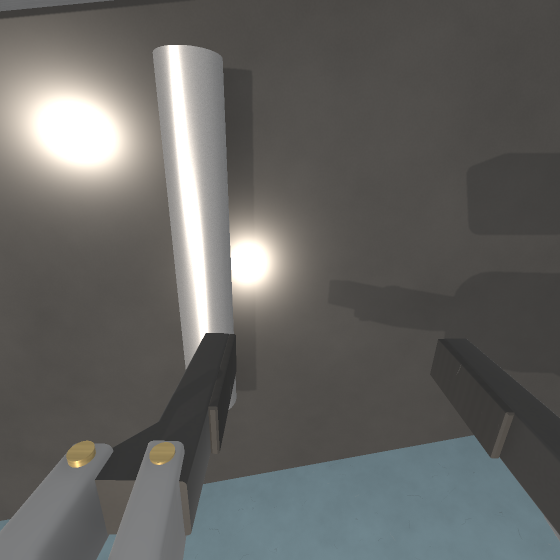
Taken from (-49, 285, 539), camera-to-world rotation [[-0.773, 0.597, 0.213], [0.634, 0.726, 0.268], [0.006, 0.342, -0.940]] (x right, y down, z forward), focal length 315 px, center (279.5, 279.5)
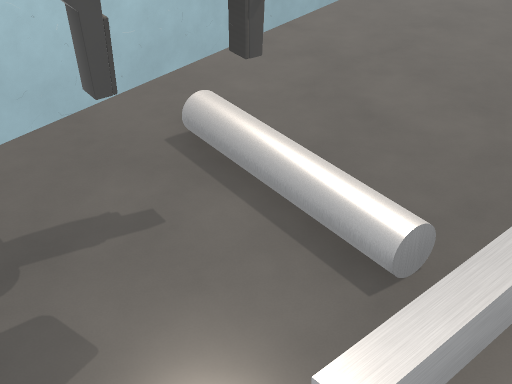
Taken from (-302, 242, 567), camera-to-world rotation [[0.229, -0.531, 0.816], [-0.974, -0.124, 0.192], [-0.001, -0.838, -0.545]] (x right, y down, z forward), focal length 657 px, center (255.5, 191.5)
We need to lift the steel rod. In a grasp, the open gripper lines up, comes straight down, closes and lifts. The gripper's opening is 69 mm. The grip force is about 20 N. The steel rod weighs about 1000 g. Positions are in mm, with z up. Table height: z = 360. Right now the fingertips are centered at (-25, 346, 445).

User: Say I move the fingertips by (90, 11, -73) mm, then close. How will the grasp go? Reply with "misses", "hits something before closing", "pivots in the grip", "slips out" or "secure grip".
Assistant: pivots in the grip

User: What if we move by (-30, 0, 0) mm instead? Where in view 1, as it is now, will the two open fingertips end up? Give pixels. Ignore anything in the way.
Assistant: (304, 302) and (512, 307)

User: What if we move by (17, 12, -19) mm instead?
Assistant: (232, 367) and (392, 370)
